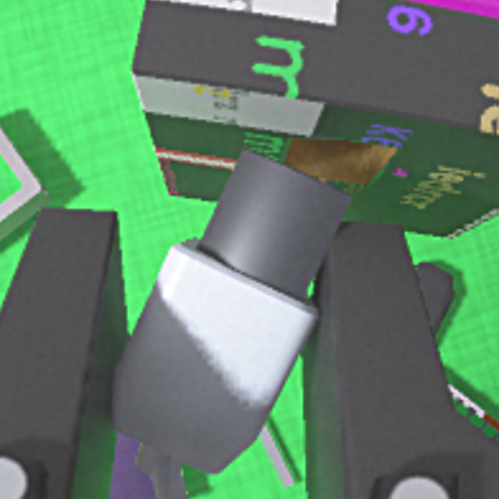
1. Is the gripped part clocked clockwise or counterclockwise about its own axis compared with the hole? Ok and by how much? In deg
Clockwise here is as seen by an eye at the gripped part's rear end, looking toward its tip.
0°

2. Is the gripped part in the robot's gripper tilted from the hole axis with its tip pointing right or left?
right

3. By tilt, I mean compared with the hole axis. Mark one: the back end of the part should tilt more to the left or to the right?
right

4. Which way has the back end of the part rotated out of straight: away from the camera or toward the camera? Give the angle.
Away from the camera, 10°

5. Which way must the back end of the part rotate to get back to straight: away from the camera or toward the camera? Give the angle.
Toward the camera, 10°

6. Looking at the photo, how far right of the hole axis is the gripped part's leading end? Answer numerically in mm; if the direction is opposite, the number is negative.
-4.8

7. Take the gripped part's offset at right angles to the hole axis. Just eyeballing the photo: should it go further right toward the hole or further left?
It should go further right.

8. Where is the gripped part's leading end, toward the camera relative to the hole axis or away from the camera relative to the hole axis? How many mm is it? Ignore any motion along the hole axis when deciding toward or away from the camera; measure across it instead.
toward, 11.7 mm

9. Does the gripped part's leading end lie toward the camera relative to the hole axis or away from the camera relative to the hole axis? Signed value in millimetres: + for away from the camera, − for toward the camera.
-11.7

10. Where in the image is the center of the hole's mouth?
(334, 161)

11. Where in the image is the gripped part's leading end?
(294, 173)

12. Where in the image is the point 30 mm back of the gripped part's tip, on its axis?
(186, 399)

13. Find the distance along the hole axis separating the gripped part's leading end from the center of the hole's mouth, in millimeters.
5.5 mm

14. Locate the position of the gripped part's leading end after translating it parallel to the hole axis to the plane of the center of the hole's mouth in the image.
(300, 129)
